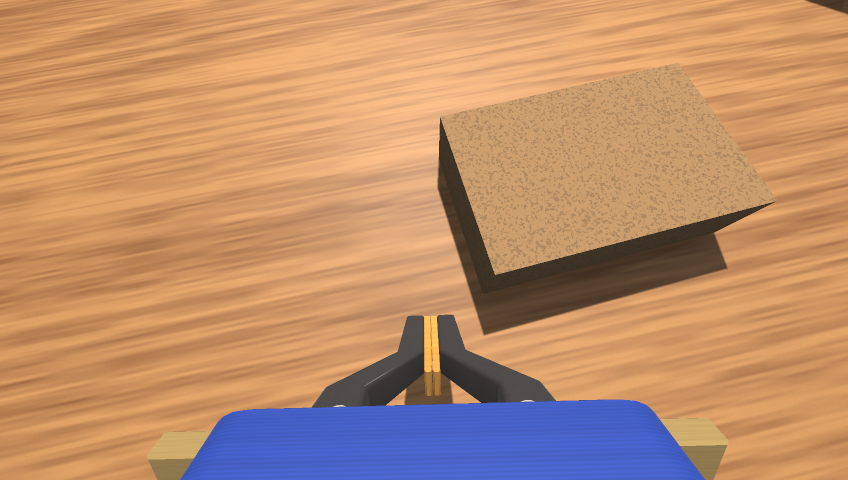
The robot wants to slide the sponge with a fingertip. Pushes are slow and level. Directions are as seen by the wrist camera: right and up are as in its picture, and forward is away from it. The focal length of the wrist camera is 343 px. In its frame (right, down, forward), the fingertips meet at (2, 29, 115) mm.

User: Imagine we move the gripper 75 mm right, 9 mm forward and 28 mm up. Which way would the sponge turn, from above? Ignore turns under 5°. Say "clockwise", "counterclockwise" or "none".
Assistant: none
